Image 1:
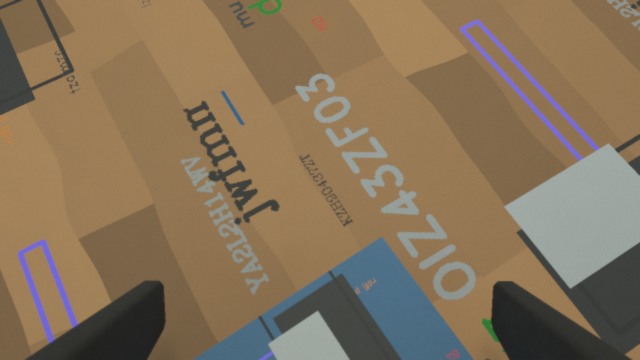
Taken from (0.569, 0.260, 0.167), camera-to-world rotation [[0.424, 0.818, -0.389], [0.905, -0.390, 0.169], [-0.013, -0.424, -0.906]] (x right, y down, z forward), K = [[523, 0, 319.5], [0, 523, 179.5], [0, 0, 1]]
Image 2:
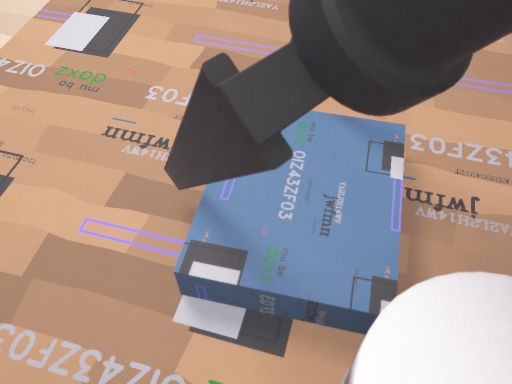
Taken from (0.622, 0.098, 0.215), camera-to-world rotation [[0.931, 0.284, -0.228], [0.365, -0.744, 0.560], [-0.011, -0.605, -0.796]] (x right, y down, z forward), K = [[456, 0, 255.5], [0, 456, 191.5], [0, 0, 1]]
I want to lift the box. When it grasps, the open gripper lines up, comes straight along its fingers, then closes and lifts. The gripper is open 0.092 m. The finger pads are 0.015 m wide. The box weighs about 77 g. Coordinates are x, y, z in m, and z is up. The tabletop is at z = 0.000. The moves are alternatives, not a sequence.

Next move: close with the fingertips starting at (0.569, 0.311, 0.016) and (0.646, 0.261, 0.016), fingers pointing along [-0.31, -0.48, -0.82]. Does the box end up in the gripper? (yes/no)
no

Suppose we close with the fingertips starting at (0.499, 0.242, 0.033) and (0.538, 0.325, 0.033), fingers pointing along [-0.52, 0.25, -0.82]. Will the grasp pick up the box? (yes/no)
no
